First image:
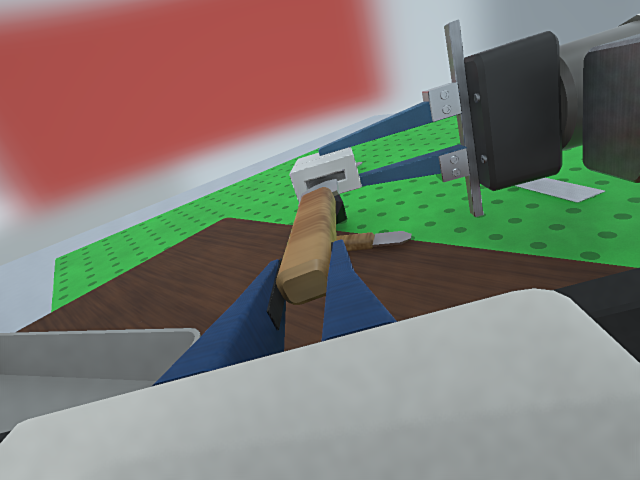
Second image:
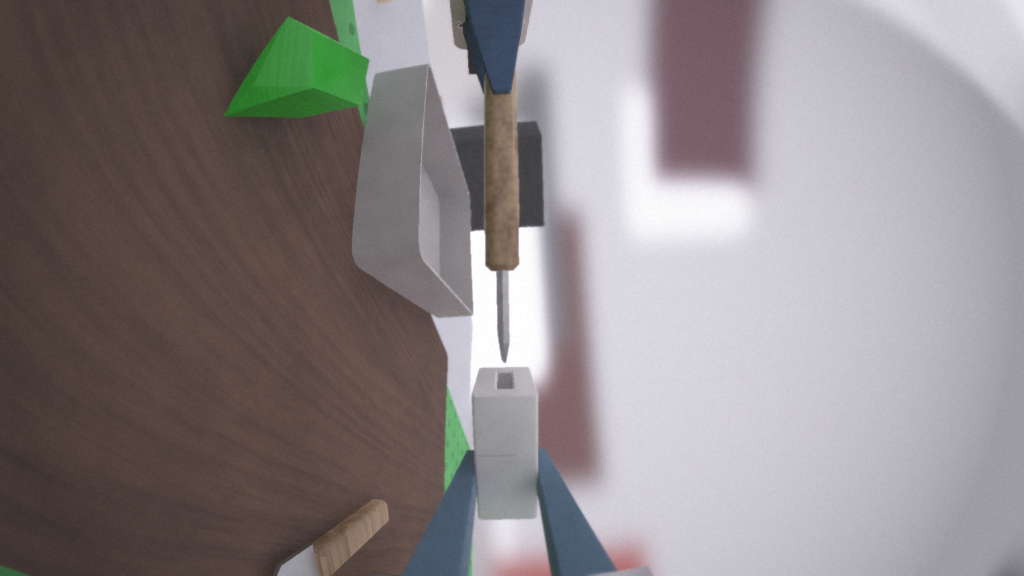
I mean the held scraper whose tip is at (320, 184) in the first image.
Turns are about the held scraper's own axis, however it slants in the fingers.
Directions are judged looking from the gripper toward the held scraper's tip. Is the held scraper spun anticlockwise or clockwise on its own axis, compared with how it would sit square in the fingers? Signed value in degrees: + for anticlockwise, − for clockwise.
4
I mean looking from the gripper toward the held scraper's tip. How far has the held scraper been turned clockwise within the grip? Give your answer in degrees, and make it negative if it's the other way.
-4
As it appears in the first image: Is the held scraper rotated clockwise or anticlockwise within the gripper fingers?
Anticlockwise
